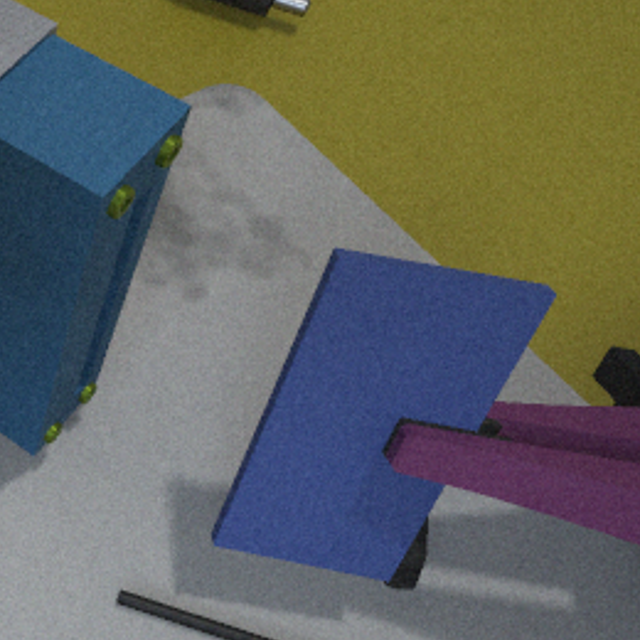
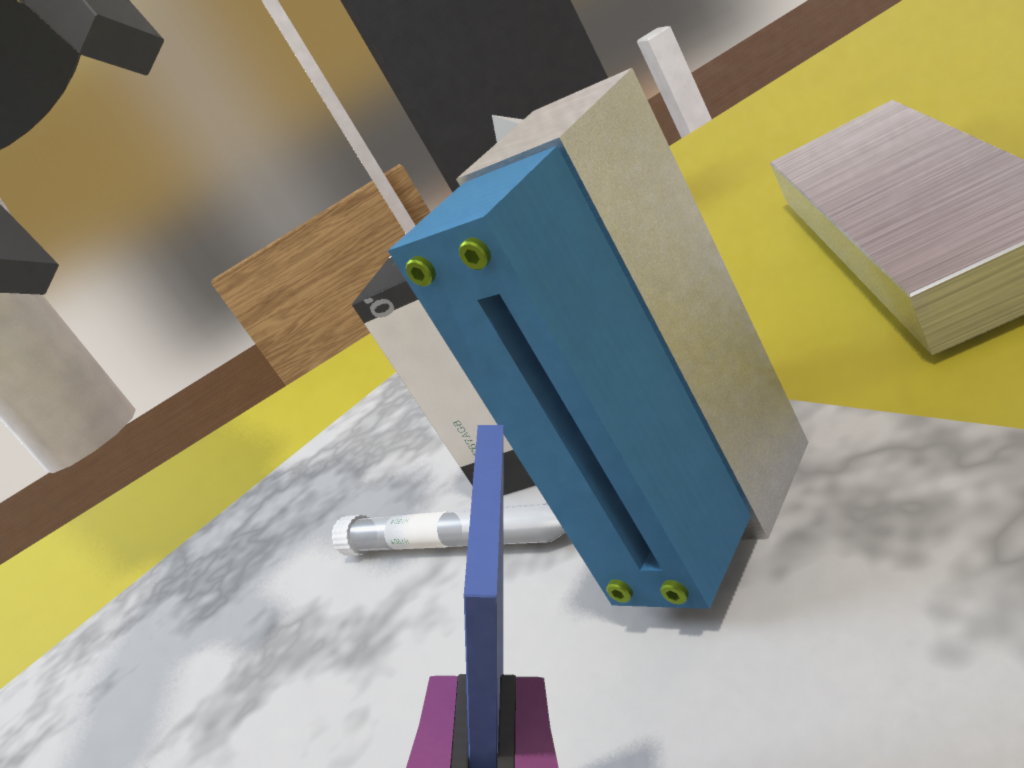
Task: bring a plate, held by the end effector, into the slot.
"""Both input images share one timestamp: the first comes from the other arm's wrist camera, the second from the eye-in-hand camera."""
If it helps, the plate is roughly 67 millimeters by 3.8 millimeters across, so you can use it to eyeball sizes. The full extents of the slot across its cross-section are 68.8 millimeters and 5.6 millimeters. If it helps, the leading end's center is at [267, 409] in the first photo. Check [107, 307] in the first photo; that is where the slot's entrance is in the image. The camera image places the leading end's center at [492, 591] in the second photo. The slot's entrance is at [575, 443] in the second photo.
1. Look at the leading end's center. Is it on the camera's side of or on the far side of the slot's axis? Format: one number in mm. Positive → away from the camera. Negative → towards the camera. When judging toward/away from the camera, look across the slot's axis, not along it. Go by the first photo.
2

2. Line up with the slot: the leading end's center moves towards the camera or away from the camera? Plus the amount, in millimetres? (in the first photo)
2 mm towards

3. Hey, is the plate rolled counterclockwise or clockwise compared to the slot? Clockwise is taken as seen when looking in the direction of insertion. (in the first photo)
Clockwise

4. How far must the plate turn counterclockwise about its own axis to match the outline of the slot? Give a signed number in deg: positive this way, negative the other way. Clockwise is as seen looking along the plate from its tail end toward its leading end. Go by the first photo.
30

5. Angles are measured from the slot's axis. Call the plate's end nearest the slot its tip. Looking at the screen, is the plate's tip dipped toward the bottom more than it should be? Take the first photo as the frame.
Yes

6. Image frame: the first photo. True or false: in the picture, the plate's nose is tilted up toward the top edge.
False

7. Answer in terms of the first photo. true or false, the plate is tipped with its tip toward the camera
true

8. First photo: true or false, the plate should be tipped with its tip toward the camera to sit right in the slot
false
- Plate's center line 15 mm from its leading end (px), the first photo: [347, 425]
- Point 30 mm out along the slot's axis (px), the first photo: [237, 389]
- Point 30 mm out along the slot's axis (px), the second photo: [500, 554]
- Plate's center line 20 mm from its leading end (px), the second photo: [487, 685]
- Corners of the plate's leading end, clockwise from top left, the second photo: [477, 424], [503, 424], [503, 724], [483, 724]
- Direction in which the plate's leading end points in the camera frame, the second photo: [0.01, -0.51, 0.86]
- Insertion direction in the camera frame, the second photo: [0.47, -0.60, 0.65]
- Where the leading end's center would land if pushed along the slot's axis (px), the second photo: [584, 450]
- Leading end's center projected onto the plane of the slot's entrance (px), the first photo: [108, 309]
